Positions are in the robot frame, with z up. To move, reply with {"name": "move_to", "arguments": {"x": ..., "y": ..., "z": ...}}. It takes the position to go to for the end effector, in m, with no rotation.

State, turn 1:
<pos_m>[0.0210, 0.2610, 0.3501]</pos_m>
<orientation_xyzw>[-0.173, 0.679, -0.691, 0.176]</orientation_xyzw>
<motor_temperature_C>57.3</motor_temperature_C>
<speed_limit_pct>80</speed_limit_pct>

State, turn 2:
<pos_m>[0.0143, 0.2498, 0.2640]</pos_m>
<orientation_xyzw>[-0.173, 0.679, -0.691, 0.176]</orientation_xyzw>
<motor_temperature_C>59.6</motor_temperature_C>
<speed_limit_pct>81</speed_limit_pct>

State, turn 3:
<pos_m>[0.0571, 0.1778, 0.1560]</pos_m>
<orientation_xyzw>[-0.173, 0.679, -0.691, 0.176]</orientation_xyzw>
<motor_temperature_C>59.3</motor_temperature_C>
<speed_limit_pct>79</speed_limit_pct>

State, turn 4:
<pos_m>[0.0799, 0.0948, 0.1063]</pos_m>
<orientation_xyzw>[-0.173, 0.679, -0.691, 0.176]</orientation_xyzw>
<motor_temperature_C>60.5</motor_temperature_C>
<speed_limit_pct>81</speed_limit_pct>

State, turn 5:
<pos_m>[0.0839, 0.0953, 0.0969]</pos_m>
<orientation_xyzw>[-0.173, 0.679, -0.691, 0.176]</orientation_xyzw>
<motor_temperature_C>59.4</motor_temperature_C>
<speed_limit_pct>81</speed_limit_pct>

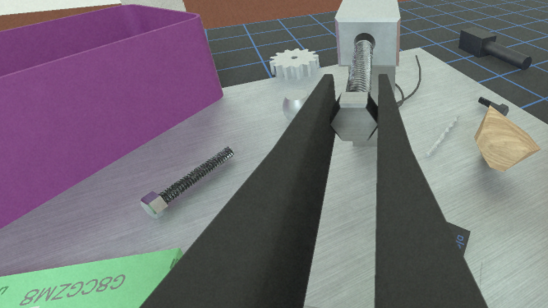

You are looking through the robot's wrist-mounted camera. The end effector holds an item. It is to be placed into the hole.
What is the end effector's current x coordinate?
0.0839 m
